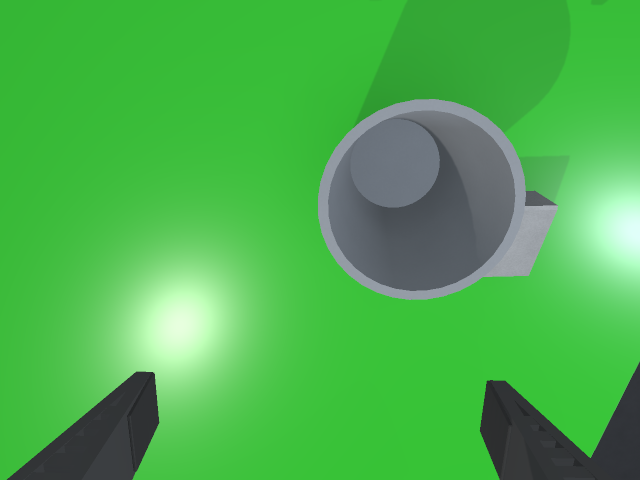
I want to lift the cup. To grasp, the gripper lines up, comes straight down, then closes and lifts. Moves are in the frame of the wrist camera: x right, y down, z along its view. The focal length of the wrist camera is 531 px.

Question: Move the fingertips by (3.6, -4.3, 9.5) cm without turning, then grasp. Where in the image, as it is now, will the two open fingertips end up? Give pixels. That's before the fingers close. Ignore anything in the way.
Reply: (315, 224) and (498, 228)

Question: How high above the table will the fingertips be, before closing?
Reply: 4.4 cm

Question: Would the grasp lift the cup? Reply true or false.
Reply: true

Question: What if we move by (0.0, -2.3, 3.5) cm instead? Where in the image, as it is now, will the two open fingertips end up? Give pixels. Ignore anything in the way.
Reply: (193, 285) and (446, 291)

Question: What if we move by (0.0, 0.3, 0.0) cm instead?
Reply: (157, 411) and (482, 419)

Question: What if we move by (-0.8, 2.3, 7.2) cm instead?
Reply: (195, 401) and (400, 406)
